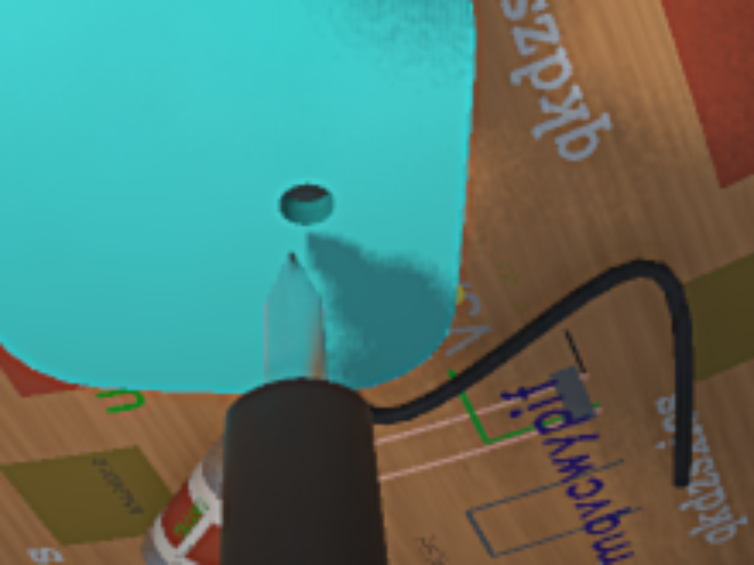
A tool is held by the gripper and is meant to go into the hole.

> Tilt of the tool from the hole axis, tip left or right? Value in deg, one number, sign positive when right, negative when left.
-2
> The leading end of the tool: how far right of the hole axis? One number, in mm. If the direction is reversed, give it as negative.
-1.7
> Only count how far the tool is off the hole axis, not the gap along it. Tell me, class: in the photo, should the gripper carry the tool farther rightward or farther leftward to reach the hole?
It should carry it farther rightward.
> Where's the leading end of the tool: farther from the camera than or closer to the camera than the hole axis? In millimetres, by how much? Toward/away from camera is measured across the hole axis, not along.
1.8 mm farther
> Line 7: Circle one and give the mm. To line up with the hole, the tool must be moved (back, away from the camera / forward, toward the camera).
Forward, toward the camera, 1.8 mm
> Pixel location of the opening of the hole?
[306, 204]
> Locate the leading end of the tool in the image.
[291, 254]
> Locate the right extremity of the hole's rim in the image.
[334, 203]
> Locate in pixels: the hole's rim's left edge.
[278, 205]
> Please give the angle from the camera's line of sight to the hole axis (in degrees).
37
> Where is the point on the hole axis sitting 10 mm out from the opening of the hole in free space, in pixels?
[307, 259]
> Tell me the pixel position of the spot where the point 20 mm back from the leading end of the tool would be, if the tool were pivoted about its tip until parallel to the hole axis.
[290, 380]
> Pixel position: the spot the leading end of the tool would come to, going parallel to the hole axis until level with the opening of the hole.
[291, 217]
